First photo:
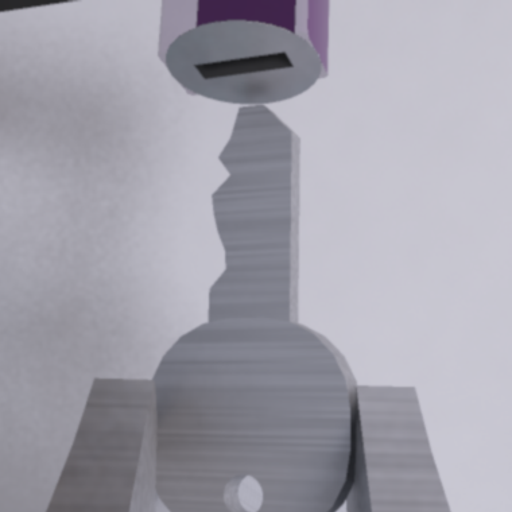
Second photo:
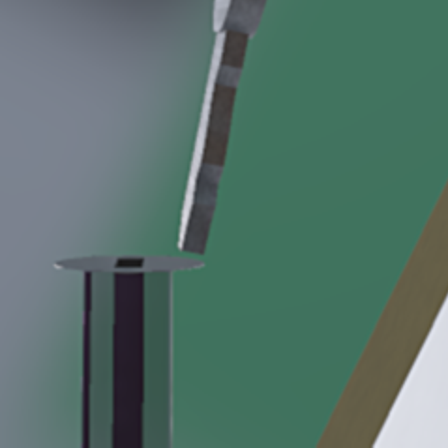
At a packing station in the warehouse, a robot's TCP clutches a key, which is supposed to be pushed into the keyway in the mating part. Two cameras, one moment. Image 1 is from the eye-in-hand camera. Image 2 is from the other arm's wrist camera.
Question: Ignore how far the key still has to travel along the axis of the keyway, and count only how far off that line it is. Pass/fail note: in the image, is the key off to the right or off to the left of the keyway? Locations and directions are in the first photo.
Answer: Off to the right
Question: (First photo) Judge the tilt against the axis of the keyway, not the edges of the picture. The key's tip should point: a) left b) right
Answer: b
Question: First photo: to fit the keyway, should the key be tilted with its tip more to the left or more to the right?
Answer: right
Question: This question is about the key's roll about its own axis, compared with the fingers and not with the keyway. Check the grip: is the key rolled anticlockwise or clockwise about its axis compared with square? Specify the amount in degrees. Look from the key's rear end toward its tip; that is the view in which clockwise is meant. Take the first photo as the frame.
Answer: 23 deg anticlockwise
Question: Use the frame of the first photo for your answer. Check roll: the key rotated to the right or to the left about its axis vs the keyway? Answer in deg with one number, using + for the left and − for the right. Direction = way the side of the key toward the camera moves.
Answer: 4
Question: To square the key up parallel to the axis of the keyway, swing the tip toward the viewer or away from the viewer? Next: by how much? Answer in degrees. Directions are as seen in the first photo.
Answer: 12 deg away
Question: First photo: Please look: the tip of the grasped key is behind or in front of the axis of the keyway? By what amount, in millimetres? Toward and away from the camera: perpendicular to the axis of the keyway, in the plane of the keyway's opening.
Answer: 5.9 mm behind
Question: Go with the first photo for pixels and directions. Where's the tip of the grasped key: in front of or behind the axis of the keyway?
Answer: behind
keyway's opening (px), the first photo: (243, 65)
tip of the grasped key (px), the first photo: (255, 109)
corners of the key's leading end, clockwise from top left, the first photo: (239, 107), (263, 104), (272, 111), (248, 113)
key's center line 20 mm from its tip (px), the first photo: (252, 310)
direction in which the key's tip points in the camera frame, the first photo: [0.01, -1.00, 0.09]
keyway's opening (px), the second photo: (129, 263)
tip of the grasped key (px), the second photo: (191, 250)
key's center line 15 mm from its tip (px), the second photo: (221, 94)
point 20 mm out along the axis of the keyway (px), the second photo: (130, 53)
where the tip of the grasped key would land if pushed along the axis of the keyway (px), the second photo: (191, 264)
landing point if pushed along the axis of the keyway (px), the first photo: (256, 97)
